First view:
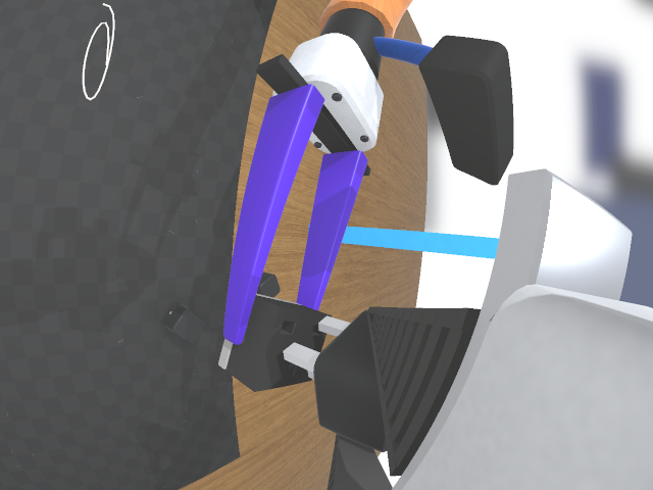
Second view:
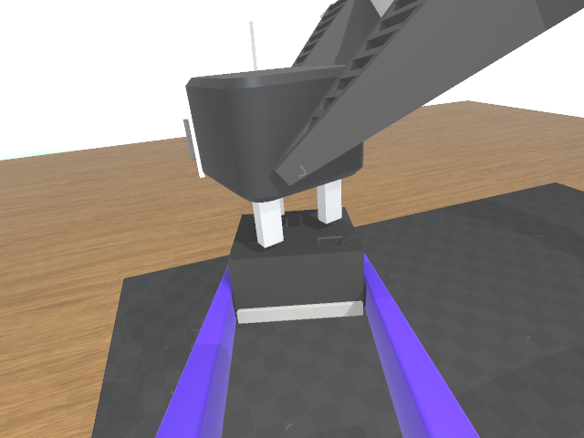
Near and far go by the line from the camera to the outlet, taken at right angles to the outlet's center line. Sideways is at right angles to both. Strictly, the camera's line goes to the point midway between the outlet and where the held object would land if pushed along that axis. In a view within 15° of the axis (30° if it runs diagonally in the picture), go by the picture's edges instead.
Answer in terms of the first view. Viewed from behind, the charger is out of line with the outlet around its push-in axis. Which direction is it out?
Counterclockwise
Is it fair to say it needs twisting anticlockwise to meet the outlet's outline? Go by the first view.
No
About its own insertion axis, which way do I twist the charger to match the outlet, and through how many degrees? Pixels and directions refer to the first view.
Clockwise, through 32.5 degrees.
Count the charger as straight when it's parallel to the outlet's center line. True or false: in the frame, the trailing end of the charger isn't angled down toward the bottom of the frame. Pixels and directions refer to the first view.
True
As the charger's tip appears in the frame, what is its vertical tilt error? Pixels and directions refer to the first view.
Tip tilted down
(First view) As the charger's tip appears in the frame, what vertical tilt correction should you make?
Tip tilted up
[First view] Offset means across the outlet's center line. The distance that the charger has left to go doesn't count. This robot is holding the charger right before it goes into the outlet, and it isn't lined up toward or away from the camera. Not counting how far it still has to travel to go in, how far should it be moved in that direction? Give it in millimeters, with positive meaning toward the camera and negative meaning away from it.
+3 mm
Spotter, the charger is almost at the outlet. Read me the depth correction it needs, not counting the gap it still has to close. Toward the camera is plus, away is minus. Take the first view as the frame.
+3 mm
